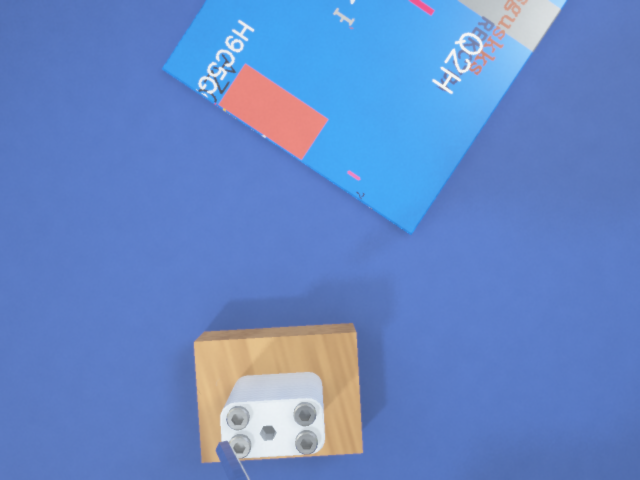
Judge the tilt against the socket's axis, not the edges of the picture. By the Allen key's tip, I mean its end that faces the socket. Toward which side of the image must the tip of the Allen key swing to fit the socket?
Right

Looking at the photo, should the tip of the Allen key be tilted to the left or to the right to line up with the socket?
To the right.

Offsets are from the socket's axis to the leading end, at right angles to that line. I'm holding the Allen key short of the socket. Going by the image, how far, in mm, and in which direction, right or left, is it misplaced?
11 mm, left

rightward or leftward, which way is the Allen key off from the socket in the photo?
leftward

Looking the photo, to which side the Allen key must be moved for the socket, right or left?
Right
